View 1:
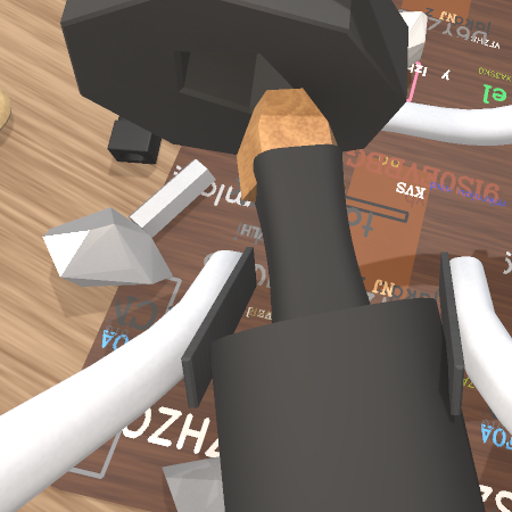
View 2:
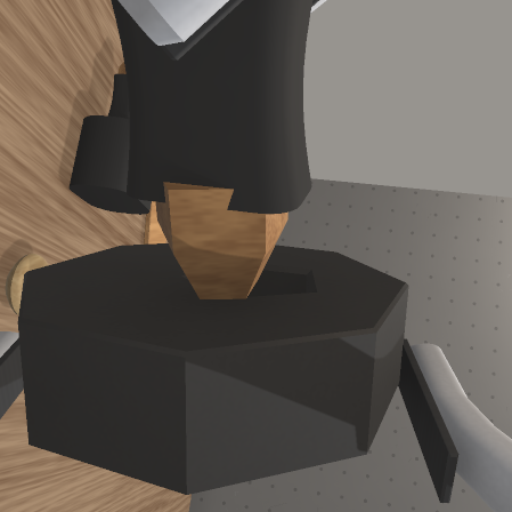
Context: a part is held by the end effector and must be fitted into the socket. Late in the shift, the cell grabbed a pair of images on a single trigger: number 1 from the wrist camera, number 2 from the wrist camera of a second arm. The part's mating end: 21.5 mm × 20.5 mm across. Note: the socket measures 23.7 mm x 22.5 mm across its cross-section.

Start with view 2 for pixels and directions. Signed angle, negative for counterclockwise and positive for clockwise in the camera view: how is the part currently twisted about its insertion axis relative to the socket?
15°

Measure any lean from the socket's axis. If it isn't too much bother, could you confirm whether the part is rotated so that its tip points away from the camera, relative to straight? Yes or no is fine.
Yes

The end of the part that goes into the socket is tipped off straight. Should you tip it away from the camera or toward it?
toward

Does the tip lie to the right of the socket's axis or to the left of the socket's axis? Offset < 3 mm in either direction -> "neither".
left

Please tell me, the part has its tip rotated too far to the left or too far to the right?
Too far to the right.

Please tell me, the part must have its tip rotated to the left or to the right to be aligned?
To the left.

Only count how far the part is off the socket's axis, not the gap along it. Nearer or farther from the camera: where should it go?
farther

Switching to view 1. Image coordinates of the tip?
(283, 101)

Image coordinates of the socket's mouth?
(233, 83)

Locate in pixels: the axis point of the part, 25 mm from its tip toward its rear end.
(301, 212)

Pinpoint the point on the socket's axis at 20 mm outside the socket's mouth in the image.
(219, 173)

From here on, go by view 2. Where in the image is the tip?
(224, 283)

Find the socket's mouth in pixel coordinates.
(254, 278)

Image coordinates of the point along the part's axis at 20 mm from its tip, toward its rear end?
(219, 168)

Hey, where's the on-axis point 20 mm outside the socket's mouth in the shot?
(257, 168)

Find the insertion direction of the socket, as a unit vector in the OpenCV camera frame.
[-0.03, 0.97, 0.24]

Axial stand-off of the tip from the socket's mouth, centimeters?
0.14 cm

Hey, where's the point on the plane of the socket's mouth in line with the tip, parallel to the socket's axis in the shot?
(224, 291)

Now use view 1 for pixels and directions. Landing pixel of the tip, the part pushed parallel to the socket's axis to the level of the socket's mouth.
(284, 95)

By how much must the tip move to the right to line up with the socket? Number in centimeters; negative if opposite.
-1.04

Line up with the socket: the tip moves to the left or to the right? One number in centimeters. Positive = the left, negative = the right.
1.04
